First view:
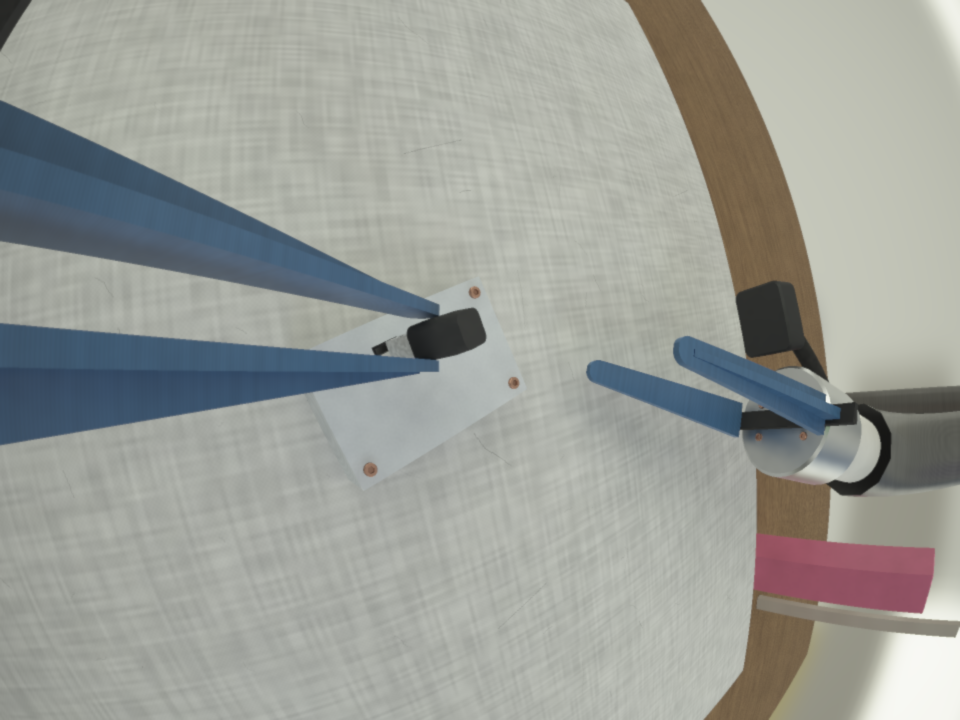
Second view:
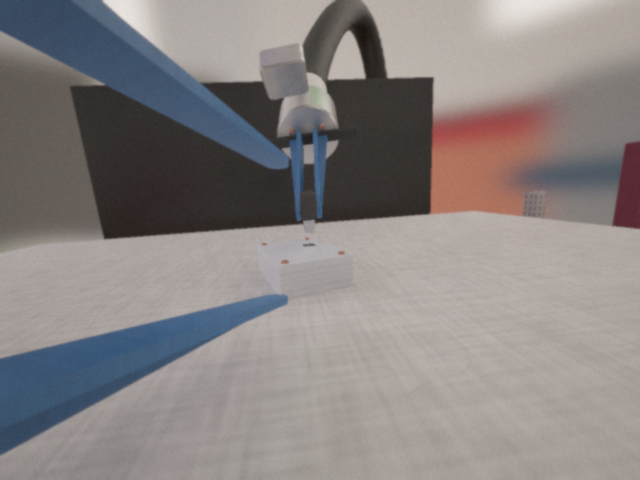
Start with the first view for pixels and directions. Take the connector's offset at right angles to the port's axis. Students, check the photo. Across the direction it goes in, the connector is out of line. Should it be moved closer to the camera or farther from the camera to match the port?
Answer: Farther
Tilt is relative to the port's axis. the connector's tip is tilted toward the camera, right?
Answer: yes
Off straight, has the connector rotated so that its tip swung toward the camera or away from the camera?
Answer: Toward the camera
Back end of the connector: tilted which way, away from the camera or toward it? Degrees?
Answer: Away from the camera, 19.2°
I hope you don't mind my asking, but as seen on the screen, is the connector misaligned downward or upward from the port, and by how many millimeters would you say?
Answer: Upward, 1 mm
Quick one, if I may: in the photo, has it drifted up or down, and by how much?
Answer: Up, 1 mm
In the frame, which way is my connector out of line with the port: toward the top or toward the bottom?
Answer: top
